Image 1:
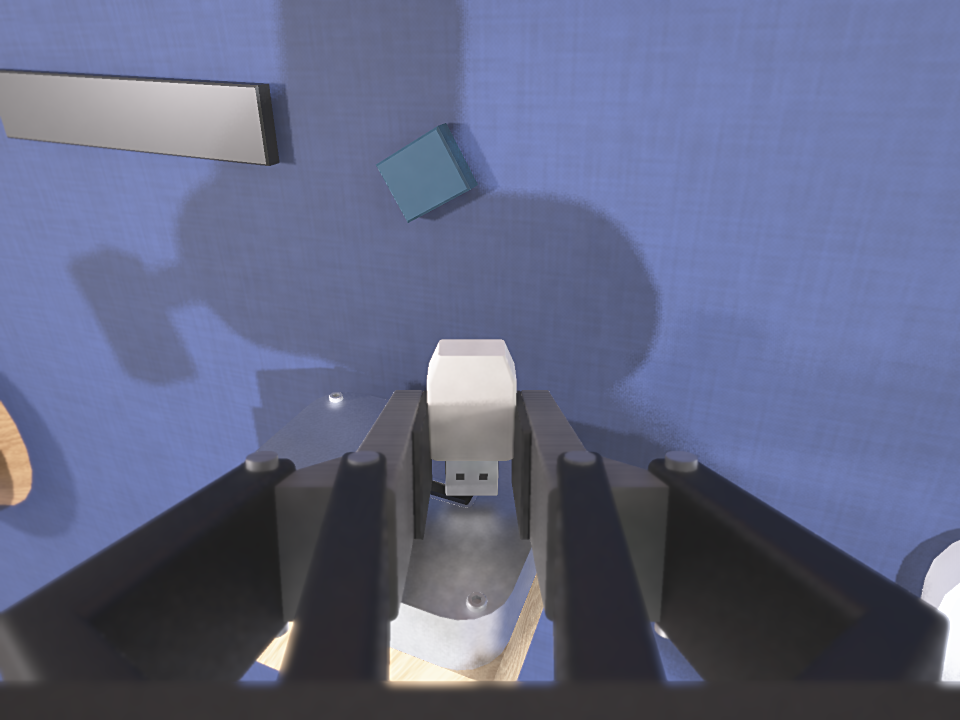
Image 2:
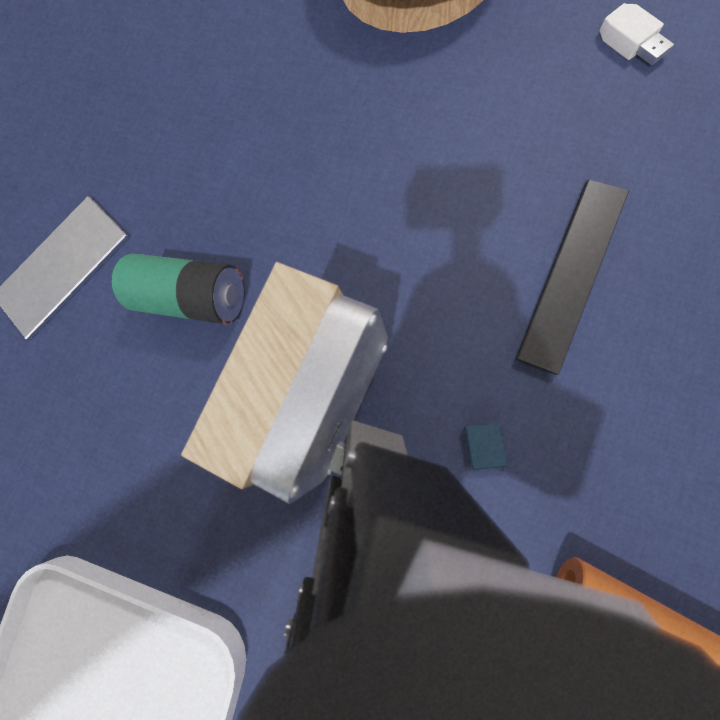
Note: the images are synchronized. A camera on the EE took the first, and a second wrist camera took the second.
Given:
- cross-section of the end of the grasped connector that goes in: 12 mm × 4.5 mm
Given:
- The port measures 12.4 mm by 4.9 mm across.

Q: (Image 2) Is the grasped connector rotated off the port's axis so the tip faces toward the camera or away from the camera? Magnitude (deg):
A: 1 degree away
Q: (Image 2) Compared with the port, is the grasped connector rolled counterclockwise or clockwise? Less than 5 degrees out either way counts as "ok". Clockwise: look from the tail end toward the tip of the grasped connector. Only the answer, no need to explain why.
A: counterclockwise
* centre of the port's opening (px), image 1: (447, 492)
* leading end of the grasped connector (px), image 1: (471, 489)
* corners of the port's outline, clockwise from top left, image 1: (428, 479), (475, 492), (467, 505), (419, 491)
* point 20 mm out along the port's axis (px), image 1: (447, 423)
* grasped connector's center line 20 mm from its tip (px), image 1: (471, 418)
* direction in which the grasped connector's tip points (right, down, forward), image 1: [0.00, 0.88, 0.48]
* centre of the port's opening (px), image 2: (333, 437)
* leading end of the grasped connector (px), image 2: (334, 455)
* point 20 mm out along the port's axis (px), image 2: (377, 458)
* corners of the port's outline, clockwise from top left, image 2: (338, 423), (341, 423), (328, 450), (326, 451)
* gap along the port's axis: 3.2 mm
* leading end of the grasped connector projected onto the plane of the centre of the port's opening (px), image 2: (327, 451)
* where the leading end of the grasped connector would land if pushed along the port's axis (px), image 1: (471, 500)
